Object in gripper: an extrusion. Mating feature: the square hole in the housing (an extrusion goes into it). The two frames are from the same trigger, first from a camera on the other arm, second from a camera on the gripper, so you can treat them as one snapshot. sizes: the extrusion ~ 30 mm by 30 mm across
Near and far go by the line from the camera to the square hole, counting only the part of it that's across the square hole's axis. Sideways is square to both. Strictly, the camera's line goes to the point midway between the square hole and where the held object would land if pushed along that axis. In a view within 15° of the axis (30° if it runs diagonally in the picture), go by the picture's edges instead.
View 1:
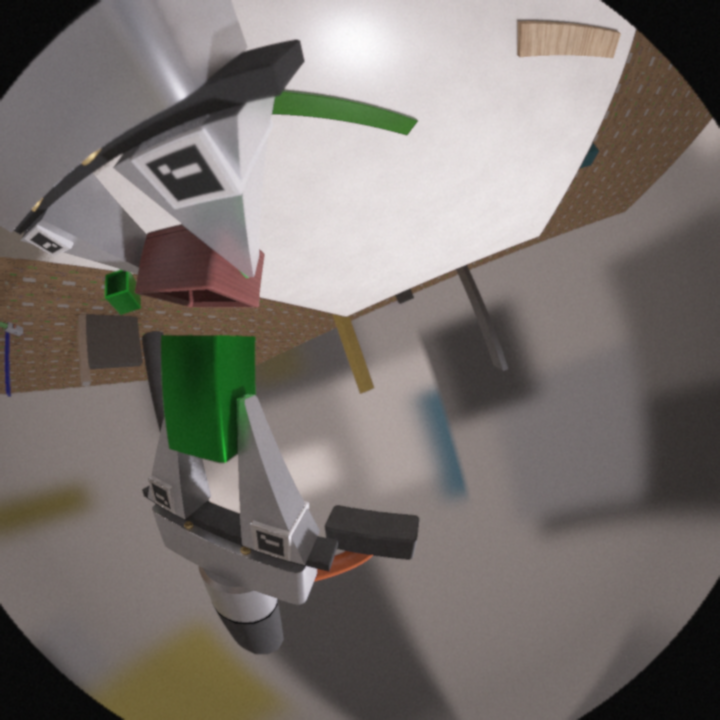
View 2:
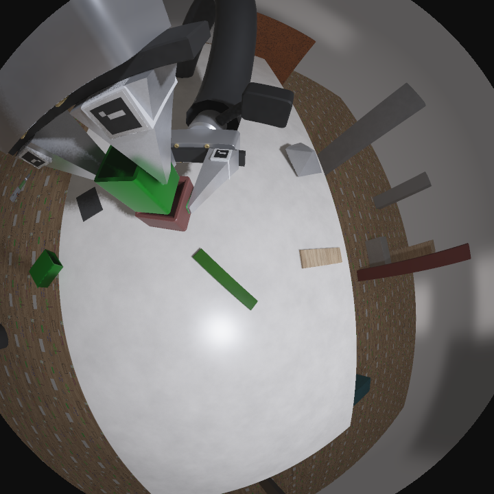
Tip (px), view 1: [209, 335]
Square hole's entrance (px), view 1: [197, 299]
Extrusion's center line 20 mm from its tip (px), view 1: [209, 385]
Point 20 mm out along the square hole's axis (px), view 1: [193, 350]
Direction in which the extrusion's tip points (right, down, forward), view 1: [0.02, -1.00, -0.04]
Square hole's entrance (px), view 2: [161, 195]
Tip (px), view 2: [156, 193]
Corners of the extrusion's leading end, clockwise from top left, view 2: [145, 175], [180, 175], [169, 214], [133, 211]
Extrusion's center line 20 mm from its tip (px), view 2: [143, 179]
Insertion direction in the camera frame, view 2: [0.03, 0.25, 0.97]
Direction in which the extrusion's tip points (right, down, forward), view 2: [0.00, 0.20, 0.98]
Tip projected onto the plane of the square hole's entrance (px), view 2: [163, 201]
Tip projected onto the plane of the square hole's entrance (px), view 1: [212, 301]

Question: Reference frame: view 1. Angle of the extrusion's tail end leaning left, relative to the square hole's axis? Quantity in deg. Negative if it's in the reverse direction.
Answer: -3

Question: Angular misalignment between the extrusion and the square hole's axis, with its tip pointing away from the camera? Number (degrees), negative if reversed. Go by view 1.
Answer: -1

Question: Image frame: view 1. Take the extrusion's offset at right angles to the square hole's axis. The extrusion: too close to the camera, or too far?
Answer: Too far

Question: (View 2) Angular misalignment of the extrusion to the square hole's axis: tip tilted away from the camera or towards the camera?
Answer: Away

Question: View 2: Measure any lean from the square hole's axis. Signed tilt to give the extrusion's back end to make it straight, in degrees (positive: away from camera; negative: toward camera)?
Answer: +3°
